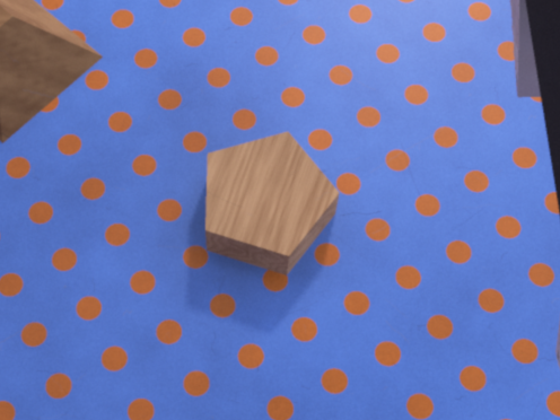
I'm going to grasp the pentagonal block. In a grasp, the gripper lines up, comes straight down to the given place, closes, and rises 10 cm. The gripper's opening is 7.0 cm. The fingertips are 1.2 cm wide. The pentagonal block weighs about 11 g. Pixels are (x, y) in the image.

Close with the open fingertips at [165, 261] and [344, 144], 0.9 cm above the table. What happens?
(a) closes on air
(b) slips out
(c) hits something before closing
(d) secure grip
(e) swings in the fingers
d
